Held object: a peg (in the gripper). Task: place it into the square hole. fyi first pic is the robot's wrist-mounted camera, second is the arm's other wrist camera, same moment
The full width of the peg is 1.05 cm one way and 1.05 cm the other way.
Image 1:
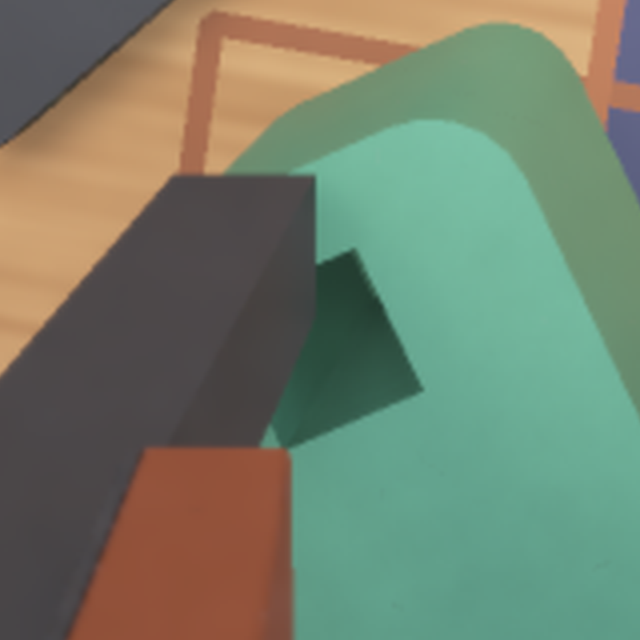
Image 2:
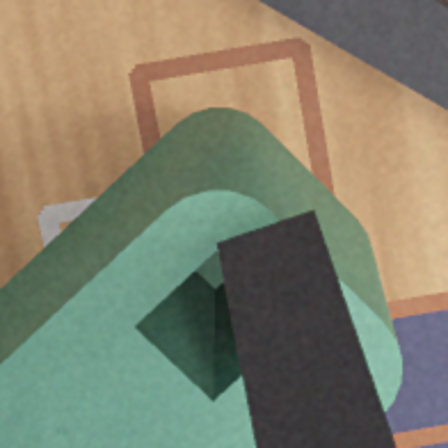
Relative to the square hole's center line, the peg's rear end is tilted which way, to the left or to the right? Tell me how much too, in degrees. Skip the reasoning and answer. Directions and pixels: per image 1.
right, 6 degrees
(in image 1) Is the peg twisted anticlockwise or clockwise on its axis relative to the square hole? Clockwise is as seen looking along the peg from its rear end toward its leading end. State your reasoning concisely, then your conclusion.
Across its leading end, its midline runs from [180, 243] to [310, 244]
Matched to the square hole, that would run from [186, 271] to [304, 216]
So it's rolled about 26° clockwise
Answer: clockwise
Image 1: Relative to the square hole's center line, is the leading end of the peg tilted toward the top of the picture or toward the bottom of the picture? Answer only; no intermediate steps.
down
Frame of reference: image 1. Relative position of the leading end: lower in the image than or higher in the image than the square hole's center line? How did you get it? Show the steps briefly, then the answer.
Leading end at [245, 243], square hole at [319, 350]
Gap along the axis ≈ 2.7 mm
Pushed straight in, it lands at [254, 232]
Its miss has a component of 115.2 px toward the top of the picture
Scale that way ≈ 13.03 px/mm
Offset = 115.2 / 13.03 = 8.8 mm
Answer: higher
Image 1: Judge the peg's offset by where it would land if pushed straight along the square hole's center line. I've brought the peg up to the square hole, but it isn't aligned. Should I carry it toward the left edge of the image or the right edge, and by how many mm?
The right edge, 4.9 mm
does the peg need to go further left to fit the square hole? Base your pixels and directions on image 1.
no
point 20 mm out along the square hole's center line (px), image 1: [251, 458]
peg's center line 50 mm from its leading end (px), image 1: [88, 499]
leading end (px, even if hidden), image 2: [280, 268]
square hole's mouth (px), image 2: [214, 327]
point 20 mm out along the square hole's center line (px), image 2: [212, 405]
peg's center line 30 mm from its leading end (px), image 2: [318, 409]
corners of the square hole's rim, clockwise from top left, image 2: [133, 326], [215, 251], [294, 327], [213, 401]
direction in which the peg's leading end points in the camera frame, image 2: [-0.15, -0.31, 0.94]
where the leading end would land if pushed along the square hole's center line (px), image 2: [279, 260]
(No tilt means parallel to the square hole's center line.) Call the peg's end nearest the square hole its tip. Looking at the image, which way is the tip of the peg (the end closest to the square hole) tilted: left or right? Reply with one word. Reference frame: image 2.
left
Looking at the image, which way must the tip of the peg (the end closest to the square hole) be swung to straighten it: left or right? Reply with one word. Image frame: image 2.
right
